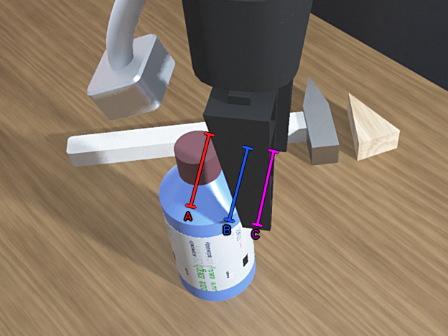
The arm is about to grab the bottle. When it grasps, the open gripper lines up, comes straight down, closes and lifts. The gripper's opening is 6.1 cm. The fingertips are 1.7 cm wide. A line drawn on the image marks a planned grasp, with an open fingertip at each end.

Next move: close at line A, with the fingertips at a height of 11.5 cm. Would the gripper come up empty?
No
